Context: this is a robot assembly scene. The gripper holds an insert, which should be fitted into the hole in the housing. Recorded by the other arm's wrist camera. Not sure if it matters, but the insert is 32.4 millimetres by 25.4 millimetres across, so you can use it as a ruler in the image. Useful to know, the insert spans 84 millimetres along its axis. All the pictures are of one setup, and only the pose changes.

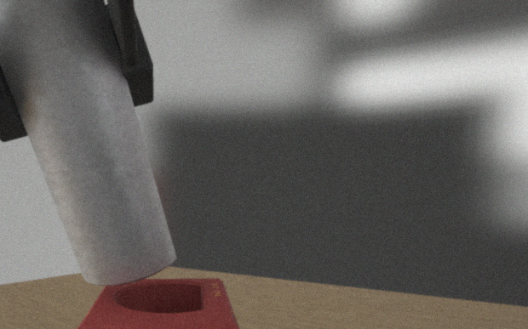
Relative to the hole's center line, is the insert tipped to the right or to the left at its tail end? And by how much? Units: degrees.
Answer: Left, 15°
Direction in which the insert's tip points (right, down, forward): [0.23, 0.89, 0.40]

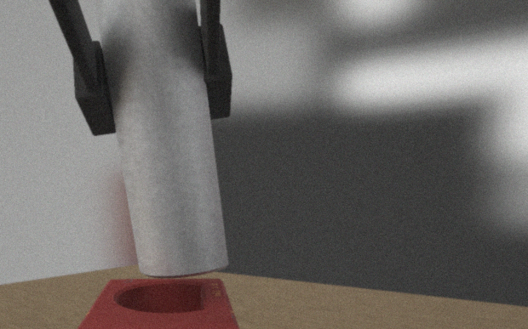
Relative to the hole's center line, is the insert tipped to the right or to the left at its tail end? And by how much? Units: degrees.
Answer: Left, 8°
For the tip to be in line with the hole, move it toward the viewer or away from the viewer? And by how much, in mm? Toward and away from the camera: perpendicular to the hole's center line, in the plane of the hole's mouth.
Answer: Toward, 1.9 mm
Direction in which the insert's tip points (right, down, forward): [0.14, 0.97, 0.20]

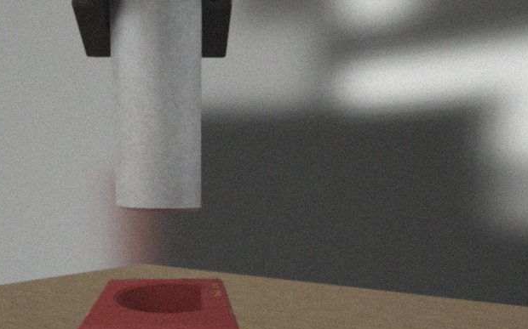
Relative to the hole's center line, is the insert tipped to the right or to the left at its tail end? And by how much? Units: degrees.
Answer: 0°
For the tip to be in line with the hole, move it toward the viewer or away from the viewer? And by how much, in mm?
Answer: 0.0 mm
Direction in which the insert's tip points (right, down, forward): [0.00, 0.98, 0.20]

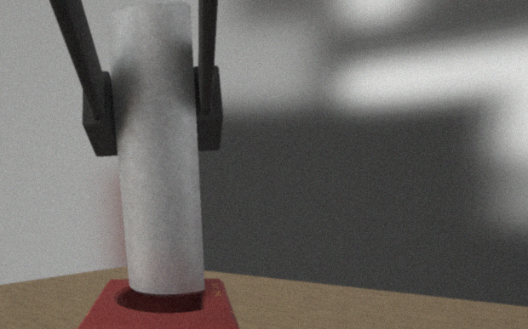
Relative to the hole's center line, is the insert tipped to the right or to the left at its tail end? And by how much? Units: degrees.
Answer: Left, 3°
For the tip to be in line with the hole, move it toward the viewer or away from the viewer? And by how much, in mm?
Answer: Toward, 10.7 mm
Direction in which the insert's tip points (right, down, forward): [0.05, 0.98, 0.21]

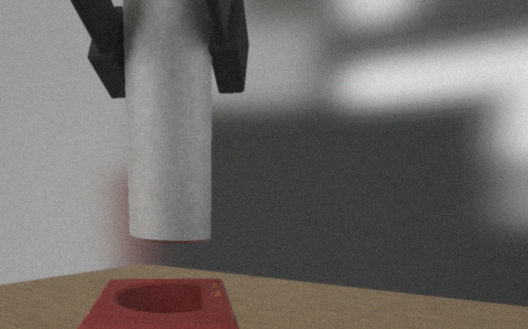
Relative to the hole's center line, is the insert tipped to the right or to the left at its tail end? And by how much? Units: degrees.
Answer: 0°
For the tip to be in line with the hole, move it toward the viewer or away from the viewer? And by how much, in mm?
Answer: Toward, 5.4 mm
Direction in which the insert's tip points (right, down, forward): [0.00, 0.98, 0.20]

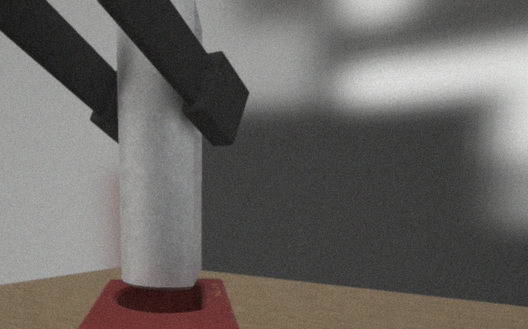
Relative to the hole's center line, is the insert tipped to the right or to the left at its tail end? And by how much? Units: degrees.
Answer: 0°
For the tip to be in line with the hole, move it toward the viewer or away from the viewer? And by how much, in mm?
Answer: Toward, 6.8 mm
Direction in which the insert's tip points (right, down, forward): [0.00, 0.99, 0.15]

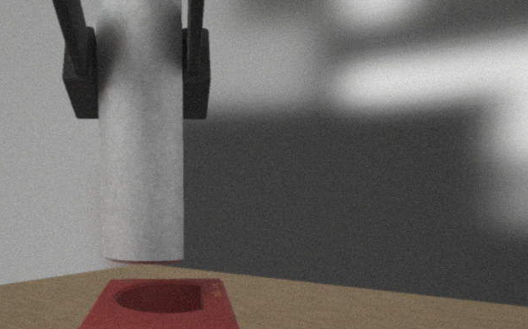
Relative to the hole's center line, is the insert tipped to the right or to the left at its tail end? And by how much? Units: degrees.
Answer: 0°
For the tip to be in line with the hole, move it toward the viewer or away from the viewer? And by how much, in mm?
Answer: Toward, 3.2 mm
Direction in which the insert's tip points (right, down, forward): [0.00, 0.99, 0.14]

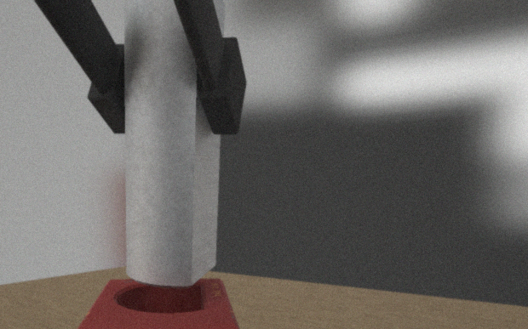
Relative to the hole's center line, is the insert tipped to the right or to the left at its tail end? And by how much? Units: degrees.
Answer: Right, 1°
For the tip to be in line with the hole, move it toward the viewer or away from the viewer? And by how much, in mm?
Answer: Toward, 1.4 mm
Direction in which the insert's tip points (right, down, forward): [-0.02, 0.98, 0.22]
